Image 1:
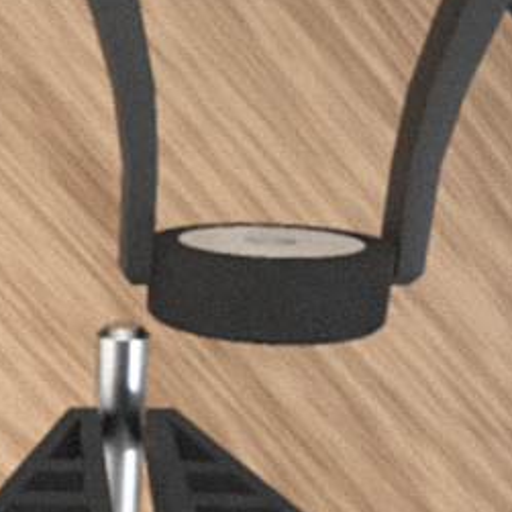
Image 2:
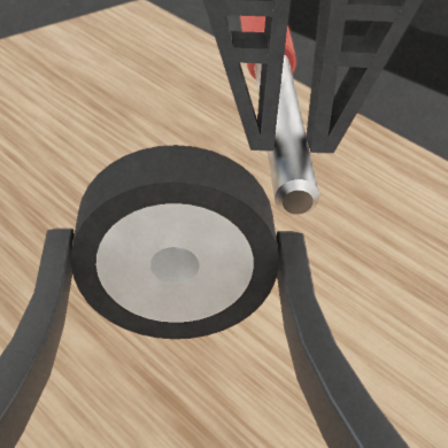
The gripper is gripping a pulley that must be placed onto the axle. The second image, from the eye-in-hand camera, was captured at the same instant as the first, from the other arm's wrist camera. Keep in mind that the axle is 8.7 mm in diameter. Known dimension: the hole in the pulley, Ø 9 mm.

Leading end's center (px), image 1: [262, 315]
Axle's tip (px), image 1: [123, 325]
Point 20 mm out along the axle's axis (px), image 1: [129, 194]
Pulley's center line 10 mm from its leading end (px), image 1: [268, 254]
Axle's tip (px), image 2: [297, 202]
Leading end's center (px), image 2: [175, 223]
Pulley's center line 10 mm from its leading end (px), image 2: [174, 258]
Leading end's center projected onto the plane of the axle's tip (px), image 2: [175, 222]
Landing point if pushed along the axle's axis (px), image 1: [262, 316]
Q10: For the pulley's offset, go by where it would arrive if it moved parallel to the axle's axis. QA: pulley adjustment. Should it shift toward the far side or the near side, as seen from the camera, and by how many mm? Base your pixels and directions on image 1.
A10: Near side, 9.9 mm
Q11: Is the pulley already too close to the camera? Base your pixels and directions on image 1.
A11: No
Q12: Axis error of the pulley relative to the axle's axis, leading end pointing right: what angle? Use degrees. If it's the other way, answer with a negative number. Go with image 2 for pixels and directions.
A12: 0.0
